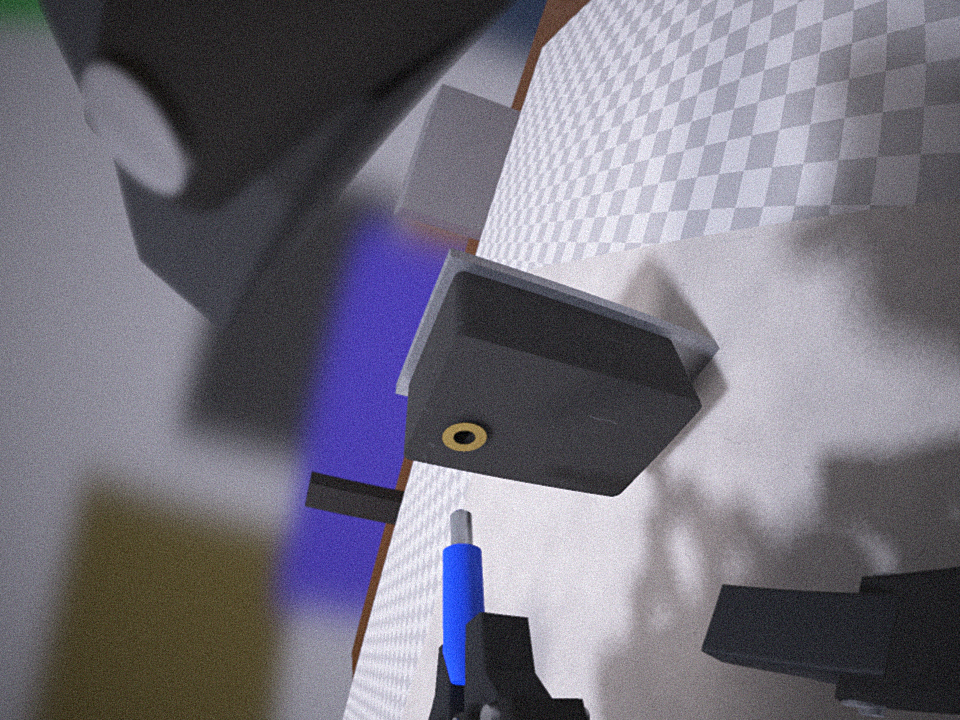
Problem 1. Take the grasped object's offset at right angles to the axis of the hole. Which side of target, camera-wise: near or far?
Far.
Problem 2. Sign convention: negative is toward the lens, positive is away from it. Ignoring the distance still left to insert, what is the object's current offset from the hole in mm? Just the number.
6.5
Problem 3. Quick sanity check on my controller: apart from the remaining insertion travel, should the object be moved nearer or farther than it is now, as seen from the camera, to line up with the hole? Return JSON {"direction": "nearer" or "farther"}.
{"direction": "nearer"}
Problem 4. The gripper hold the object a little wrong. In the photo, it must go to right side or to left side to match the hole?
Right side
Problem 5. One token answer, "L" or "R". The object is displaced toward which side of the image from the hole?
L
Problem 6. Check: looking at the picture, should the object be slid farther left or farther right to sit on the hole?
Farther right
